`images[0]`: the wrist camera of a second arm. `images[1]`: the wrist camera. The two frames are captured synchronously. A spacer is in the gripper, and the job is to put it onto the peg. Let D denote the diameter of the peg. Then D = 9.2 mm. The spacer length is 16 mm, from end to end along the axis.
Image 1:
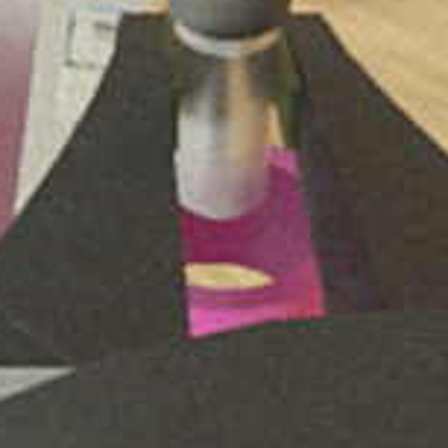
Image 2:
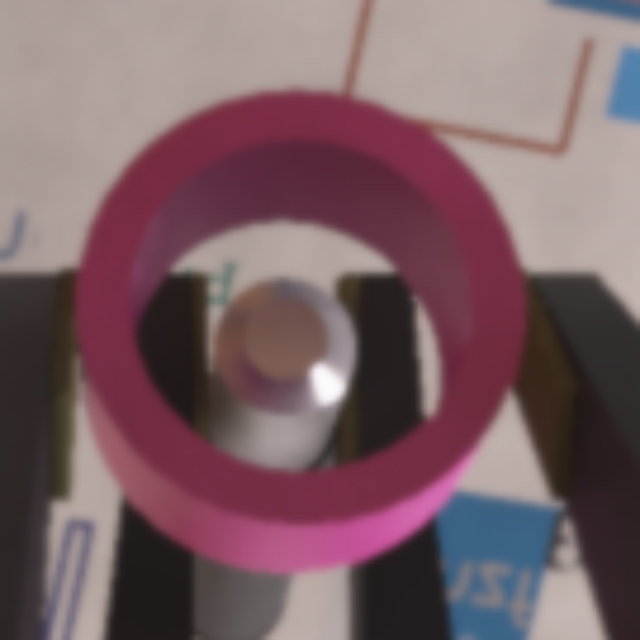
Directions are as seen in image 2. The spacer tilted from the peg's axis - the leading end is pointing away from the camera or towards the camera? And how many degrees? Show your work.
Leading end at (284, 370)
10 mm back along its center line: (294, 328)
If it were straight, that would be at (294, 328)
The difference has a component of 0.3 px towards the camera
At about 16.11 px/mm, that's 0.3 / 16.11 = 0.0 mm
Its tail end leans asin(0.0 / 10) = 0° that way
Answer: 0°

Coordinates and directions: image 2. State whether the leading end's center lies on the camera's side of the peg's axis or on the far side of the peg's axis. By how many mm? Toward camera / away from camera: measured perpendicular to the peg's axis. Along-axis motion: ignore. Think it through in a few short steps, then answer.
Image 2: leading end at (284, 370), peg at (286, 338)
Image 1: leading end at (222, 216), peg at (219, 200)
Let g be the gap along the axis, d the offset away from image 2's camera, and s the offset to the right in image 2
s ≈ 0.4 mm
In image 2 it looks -2.0 mm out along the axis: 0.27 g + 0.96 d = -2.0
In image 1 it looks 1.5 mm out along the axis: 0.75 g - 0.62 d + 0.21 s = 1.5
Solving: g = 0.1 mm, d = -2.1 mm
Answer: Camera's side, 2.1 mm

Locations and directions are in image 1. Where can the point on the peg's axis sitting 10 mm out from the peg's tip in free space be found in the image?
(215, 274)

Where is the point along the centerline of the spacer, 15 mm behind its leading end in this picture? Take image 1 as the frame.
(216, 325)

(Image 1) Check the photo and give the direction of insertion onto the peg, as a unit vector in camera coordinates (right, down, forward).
[0.00, -0.82, -0.57]

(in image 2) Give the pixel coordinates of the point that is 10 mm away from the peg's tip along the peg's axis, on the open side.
(296, 294)

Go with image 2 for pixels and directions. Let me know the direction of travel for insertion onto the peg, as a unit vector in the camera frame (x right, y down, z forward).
[0.00, 0.28, 0.96]

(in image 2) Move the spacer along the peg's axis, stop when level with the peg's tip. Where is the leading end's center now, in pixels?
(284, 371)

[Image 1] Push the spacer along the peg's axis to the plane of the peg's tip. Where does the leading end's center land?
(222, 215)
